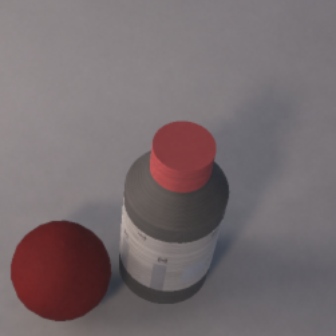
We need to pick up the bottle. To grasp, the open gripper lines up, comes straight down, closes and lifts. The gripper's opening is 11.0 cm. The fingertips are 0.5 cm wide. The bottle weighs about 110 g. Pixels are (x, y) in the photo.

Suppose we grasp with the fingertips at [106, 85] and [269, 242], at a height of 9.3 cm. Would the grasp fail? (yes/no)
no
